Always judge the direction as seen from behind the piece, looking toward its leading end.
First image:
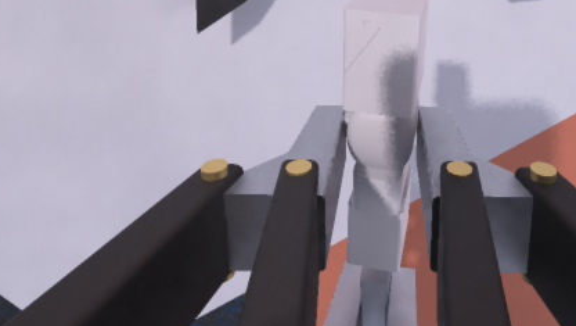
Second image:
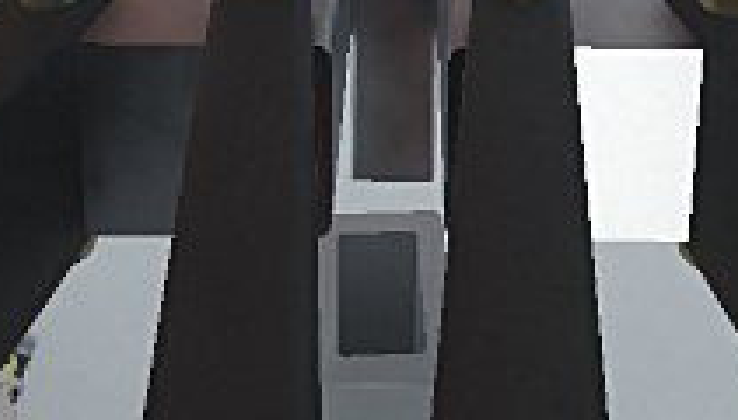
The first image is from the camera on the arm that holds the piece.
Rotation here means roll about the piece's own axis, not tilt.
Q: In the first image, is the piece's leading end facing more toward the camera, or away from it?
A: away
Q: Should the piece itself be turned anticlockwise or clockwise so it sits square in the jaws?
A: anticlockwise
